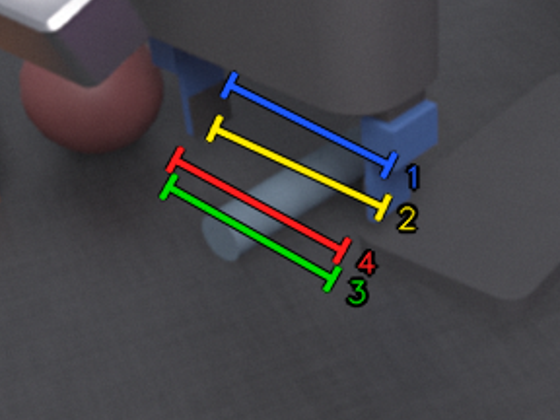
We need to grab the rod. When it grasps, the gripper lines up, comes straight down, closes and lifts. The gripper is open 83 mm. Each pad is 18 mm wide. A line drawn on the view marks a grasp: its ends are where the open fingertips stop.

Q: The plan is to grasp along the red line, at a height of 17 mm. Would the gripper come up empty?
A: Yes
